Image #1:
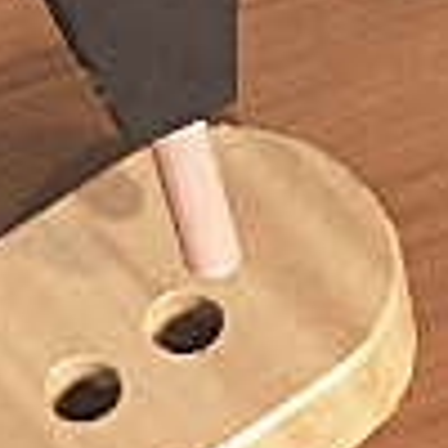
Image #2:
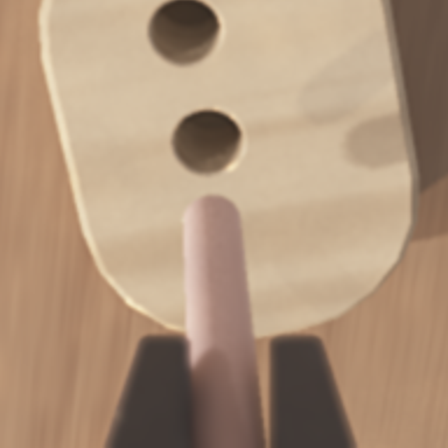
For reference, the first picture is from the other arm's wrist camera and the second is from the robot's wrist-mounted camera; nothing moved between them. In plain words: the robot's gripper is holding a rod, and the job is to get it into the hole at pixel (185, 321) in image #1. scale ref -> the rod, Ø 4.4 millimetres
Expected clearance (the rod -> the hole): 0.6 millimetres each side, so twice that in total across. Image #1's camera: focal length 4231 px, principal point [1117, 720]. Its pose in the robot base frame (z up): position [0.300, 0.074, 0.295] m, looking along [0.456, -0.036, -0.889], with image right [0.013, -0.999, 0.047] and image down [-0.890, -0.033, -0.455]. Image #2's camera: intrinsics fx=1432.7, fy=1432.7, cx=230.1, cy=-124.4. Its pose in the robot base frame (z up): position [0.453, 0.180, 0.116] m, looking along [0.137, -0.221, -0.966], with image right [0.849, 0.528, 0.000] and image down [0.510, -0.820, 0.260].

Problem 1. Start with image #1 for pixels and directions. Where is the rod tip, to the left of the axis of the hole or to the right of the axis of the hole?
right
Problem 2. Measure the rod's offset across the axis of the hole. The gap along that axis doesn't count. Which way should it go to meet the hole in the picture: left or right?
Left
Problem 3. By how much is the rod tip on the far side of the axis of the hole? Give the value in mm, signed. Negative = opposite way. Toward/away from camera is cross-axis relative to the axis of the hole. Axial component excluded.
1
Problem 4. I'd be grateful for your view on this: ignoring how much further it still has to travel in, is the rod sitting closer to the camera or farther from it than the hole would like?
farther
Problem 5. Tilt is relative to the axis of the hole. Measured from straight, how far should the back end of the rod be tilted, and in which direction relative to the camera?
2.6°, toward the camera
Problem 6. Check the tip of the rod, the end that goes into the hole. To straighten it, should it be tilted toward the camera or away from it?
Away from it
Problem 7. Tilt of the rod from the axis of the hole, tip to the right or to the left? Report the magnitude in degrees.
right, 0.8 deg
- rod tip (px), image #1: [212, 258]
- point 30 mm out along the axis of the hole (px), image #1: [123, 97]
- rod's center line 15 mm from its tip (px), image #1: [179, 140]
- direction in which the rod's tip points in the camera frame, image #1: [-0.02, 0.49, 0.87]
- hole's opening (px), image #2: [208, 142]
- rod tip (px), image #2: [212, 218]
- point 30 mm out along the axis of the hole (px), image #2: [201, 363]
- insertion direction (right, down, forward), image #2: [0.00, -0.26, 0.97]
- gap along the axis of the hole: 6 mm
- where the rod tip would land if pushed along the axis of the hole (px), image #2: [213, 181]
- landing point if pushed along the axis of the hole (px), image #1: [223, 300]
